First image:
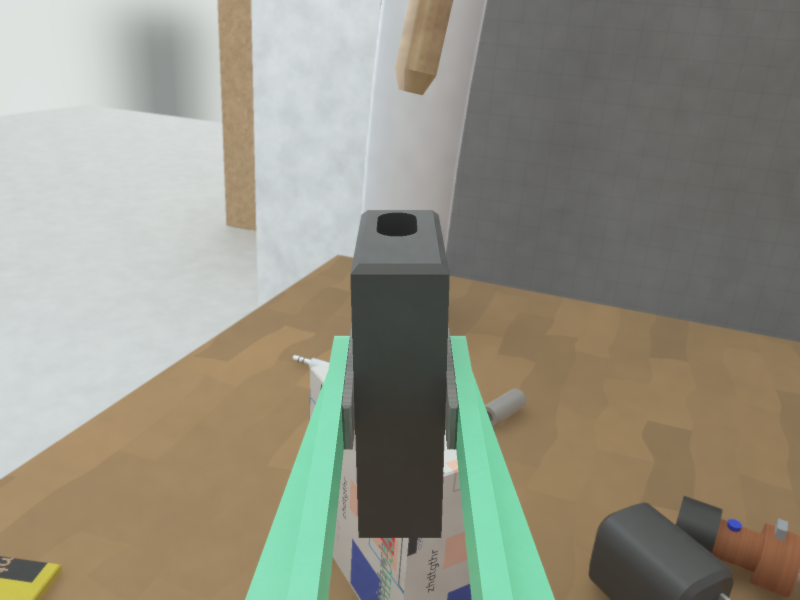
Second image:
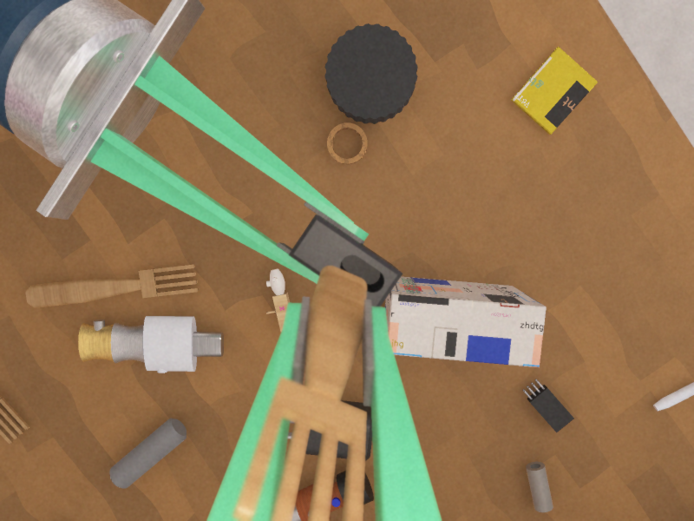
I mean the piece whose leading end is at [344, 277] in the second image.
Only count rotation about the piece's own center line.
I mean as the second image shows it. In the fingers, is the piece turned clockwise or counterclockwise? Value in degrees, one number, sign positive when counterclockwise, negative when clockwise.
-21
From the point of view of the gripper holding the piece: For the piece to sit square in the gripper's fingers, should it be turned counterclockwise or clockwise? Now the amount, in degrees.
Counterclockwise, 21 degrees
